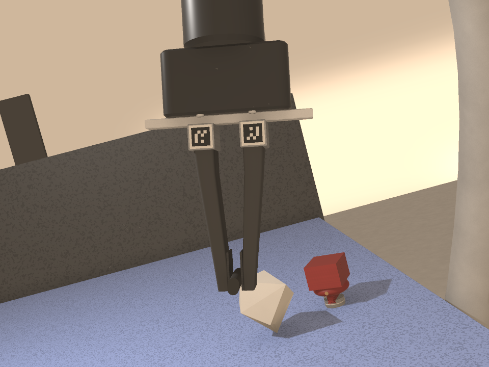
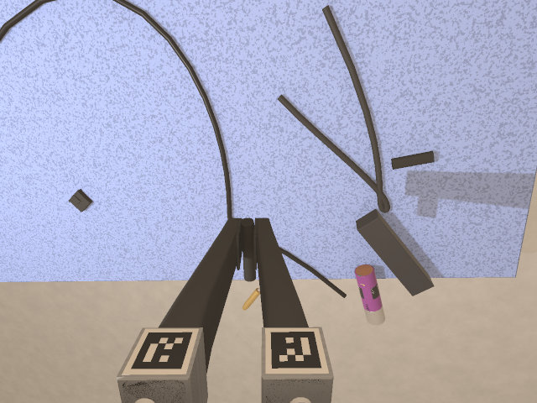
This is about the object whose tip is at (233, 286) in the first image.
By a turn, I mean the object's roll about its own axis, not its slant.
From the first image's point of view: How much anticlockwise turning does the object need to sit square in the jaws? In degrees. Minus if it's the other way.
+8
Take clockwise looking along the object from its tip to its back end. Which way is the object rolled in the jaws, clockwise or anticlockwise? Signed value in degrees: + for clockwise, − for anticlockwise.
+8
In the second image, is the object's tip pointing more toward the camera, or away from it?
Away
